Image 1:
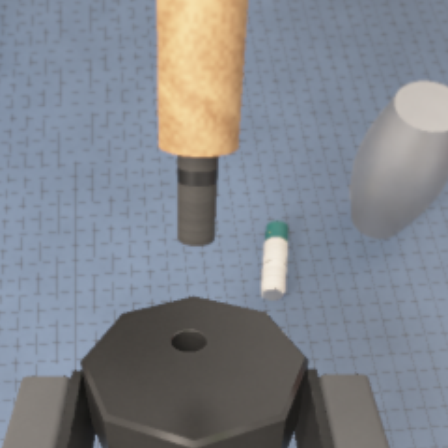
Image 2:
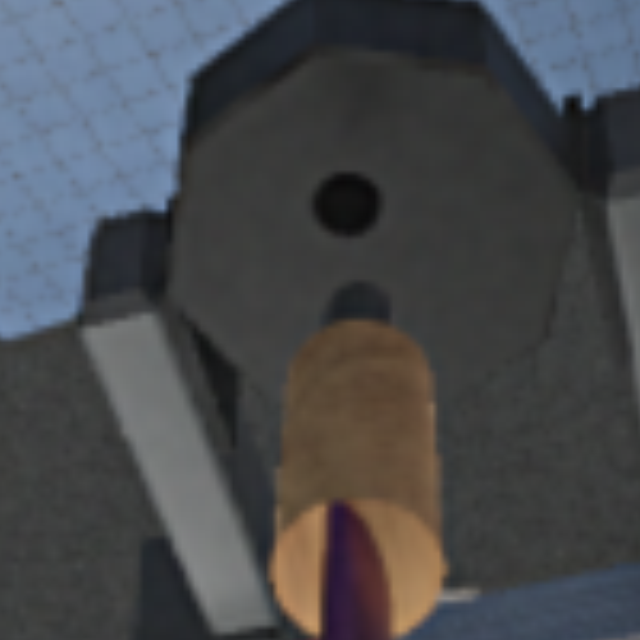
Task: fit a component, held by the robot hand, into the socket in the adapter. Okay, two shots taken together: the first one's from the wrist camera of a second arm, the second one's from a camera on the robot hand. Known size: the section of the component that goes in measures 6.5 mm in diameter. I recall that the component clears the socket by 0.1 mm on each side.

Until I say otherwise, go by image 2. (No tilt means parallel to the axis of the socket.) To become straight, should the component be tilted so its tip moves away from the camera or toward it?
It should be tilted so its tip moves toward the camera.
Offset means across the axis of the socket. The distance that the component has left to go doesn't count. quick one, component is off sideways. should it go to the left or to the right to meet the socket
to the left
